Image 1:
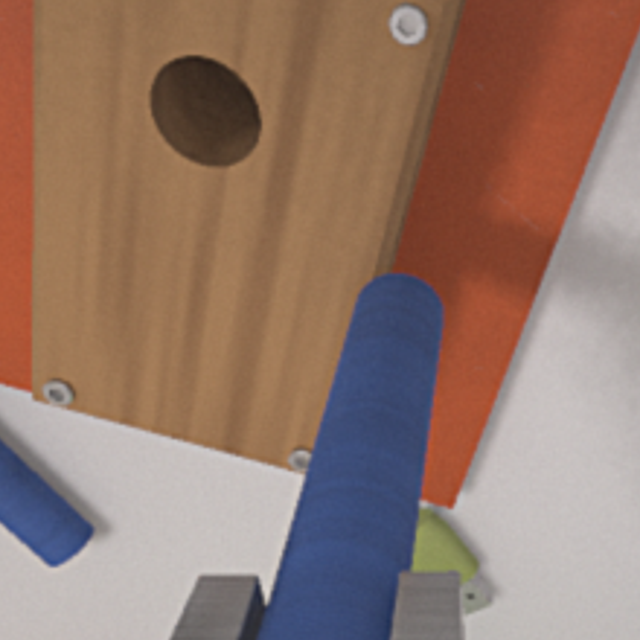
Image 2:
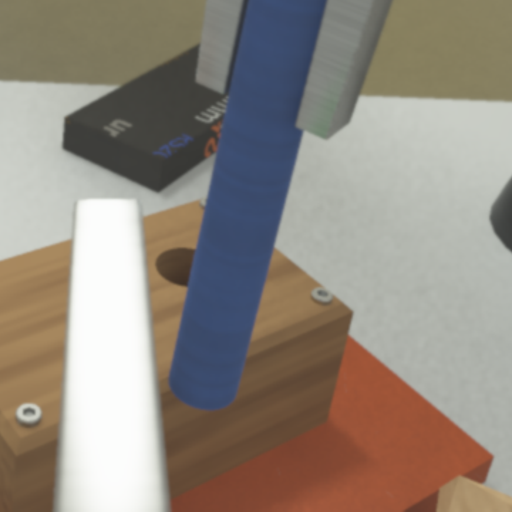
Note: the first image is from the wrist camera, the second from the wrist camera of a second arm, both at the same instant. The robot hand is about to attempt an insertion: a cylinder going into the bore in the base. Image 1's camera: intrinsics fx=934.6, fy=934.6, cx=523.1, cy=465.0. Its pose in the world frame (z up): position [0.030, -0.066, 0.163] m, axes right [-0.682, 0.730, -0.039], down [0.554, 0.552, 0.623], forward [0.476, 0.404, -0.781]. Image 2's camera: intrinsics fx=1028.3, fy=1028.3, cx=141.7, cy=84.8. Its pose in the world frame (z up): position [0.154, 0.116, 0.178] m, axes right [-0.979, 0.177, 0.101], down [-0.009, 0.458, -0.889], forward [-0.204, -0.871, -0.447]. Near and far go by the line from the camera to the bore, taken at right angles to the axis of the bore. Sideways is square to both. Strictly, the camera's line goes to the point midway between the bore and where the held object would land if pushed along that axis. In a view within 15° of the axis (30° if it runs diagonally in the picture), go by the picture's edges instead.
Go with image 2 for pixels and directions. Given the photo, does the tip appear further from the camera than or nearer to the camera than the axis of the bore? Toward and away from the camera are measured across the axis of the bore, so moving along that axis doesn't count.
Nearer

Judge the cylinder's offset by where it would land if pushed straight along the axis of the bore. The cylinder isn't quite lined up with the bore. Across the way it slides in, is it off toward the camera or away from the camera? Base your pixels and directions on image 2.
toward

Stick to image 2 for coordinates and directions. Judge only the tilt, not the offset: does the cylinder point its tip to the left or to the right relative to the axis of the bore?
Left

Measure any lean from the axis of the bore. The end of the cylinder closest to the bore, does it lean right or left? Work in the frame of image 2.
It leans left.
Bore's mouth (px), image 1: [205, 113]
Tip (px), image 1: [399, 313]
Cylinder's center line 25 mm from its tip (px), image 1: [381, 401]
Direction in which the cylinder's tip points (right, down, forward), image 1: [-0.01, -0.61, 0.79]
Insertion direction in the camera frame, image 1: [0.04, -0.62, 0.78]
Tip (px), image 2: [202, 384]
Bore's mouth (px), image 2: [187, 266]
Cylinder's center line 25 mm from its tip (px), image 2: [225, 285]
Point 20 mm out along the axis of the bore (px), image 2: [198, 195]
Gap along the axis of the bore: 0.5 mm
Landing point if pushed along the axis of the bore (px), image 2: [202, 386]
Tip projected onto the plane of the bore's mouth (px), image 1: [400, 312]
